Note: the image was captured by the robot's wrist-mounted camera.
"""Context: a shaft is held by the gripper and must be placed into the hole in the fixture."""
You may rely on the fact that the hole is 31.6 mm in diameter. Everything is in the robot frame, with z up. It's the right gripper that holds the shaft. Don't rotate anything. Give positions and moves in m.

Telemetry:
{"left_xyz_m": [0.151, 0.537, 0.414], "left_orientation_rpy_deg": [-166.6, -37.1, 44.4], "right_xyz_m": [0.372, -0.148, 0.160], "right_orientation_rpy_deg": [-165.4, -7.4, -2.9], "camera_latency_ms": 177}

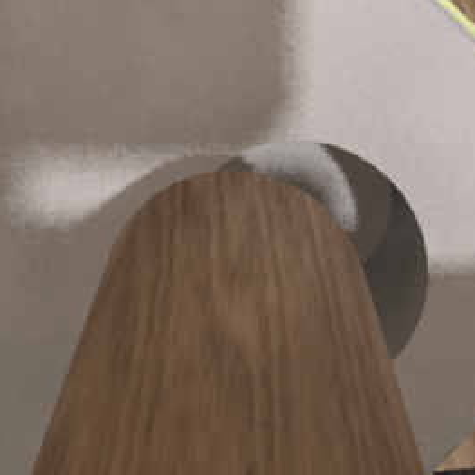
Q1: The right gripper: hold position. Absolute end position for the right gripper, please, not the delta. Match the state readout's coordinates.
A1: [0.372, -0.148, 0.160]
